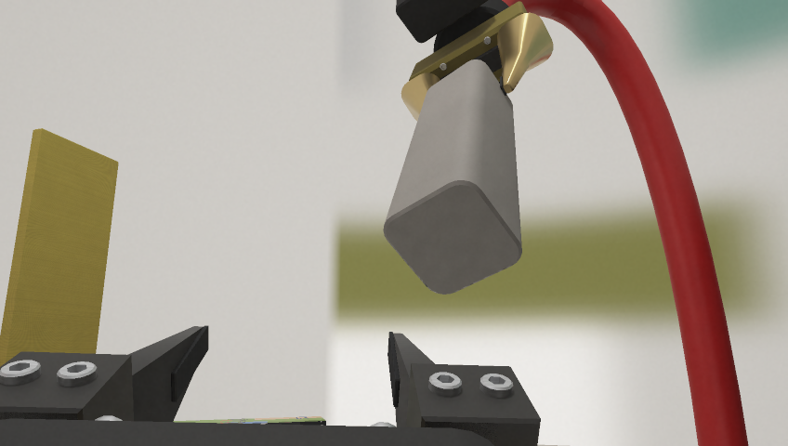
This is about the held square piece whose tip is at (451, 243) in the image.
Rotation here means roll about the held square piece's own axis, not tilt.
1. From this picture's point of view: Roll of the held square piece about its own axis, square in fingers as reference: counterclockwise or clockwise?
counterclockwise
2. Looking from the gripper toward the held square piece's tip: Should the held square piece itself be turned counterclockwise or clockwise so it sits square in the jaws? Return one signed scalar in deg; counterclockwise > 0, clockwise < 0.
4
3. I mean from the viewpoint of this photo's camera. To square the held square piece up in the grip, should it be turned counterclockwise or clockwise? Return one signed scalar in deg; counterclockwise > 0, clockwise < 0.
-4
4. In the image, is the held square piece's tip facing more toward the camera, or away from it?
toward
